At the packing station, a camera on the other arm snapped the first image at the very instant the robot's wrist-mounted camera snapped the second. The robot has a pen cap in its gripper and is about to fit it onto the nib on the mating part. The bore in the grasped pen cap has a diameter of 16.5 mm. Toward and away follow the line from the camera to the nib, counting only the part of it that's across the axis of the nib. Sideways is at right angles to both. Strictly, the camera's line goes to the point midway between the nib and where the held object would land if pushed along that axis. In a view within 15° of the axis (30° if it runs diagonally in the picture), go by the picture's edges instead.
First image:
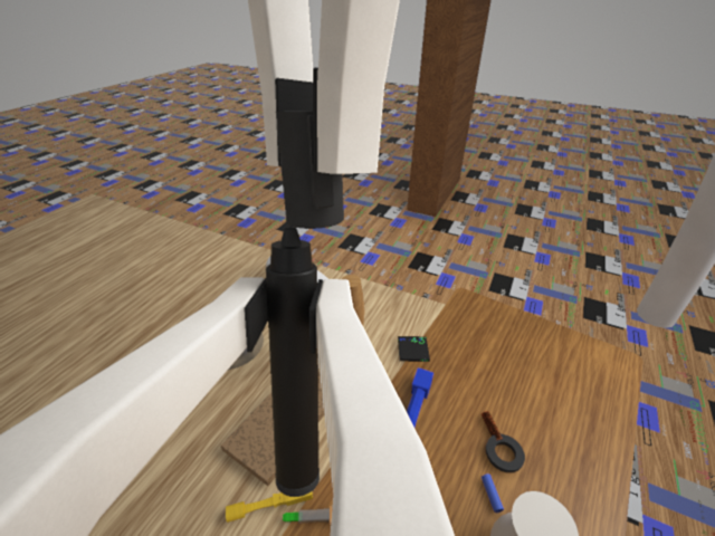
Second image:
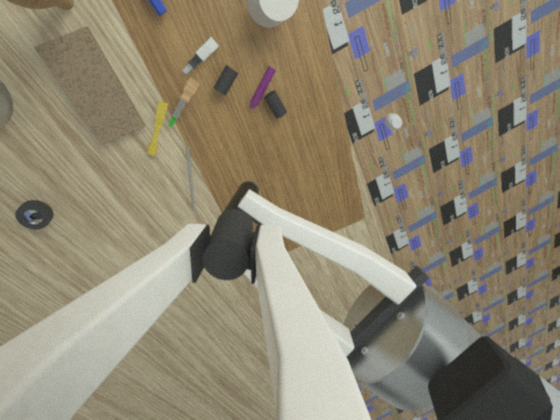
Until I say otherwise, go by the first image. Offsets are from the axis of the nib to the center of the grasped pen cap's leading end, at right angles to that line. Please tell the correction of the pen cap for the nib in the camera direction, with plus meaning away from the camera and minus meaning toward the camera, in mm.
+1.1 mm
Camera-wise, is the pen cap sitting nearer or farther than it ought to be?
nearer
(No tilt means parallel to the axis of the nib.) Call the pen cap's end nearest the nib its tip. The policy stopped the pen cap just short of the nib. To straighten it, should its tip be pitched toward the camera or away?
Its tip should be pitched toward the camera.
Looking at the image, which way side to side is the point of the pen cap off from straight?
Right
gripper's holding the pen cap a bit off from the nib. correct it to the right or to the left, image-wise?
to the left
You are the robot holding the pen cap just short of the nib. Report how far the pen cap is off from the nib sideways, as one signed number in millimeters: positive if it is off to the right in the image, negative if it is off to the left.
+8.5 mm
